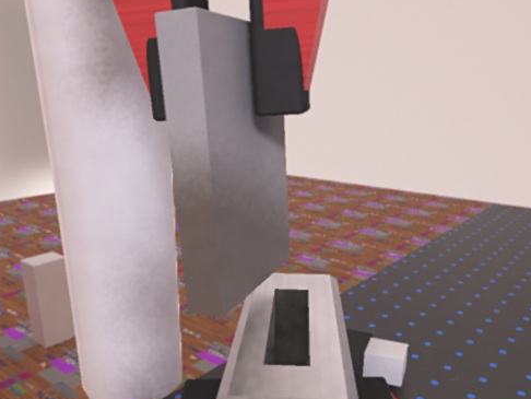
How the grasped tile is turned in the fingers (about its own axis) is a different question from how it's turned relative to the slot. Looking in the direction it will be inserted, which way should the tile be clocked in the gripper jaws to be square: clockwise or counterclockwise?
Counterclockwise
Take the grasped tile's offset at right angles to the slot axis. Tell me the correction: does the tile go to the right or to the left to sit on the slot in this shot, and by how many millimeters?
To the right, 8 millimeters
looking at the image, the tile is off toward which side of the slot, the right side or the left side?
the left side
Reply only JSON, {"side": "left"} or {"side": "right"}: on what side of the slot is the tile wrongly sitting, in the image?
{"side": "left"}
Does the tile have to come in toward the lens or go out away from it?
in
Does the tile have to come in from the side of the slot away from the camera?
Yes
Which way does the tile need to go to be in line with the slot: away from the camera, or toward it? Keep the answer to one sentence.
It needs to go toward the camera.
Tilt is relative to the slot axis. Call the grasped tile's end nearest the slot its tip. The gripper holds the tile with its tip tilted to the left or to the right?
The tip is tilted to the right.
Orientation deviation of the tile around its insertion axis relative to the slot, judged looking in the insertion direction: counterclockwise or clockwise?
clockwise
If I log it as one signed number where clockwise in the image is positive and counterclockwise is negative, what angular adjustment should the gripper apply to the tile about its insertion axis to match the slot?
-19°
